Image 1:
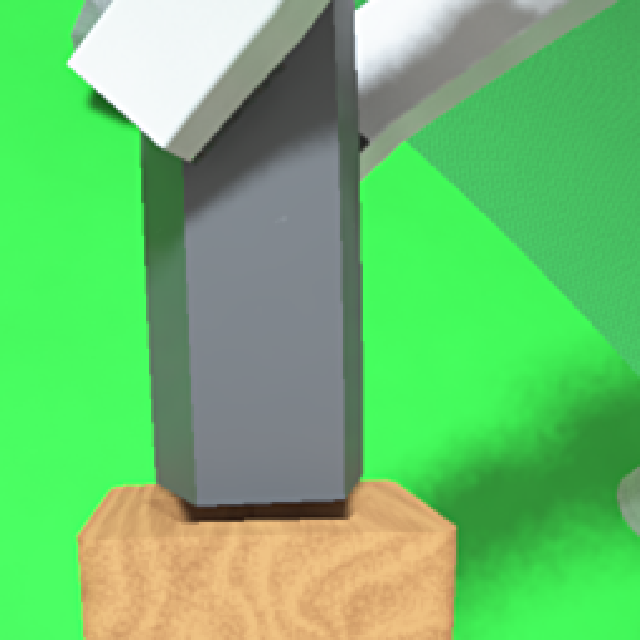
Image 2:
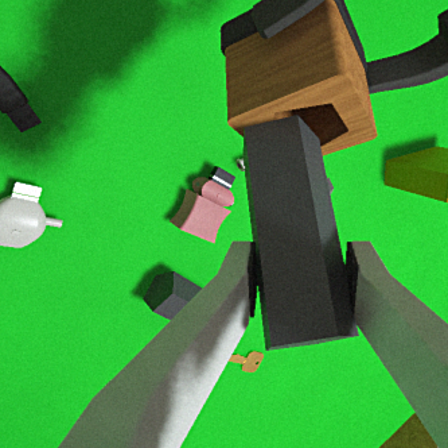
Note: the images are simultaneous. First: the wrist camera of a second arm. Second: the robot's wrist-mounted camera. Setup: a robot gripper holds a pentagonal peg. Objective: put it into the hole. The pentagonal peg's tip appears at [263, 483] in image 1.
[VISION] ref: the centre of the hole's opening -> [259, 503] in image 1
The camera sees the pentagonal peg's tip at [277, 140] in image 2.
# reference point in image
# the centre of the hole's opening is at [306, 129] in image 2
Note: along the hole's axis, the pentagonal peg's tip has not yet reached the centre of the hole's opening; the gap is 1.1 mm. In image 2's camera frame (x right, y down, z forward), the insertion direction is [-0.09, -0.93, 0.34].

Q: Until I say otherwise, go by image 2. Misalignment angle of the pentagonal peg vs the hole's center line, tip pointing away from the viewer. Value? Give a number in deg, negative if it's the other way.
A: +0.2

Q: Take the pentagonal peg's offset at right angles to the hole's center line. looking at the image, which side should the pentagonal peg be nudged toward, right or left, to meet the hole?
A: right

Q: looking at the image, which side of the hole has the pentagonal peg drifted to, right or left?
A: left

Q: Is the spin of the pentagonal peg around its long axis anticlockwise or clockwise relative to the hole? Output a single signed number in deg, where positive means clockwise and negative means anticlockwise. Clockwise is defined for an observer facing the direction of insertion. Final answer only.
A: -1.4

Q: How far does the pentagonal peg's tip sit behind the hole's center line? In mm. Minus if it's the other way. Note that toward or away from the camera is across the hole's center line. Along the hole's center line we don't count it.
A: +3.7

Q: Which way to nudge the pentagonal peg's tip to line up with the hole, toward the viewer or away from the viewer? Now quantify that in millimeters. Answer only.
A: 3.7 mm toward

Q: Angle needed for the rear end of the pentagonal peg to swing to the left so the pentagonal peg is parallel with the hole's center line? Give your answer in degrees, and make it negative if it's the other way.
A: +3.2
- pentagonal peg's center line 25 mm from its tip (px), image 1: [258, 318]
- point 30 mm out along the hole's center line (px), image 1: [256, 286]
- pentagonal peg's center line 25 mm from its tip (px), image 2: [286, 197]
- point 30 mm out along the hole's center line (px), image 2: [315, 199]
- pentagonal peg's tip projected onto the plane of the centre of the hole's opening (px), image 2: [277, 138]
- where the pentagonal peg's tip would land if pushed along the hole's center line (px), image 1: [263, 490]

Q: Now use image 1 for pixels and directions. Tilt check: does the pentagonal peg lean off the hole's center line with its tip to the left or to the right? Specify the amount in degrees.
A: 0.8° right

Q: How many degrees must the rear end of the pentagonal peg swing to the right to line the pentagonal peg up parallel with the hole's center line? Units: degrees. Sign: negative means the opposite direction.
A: +0.8
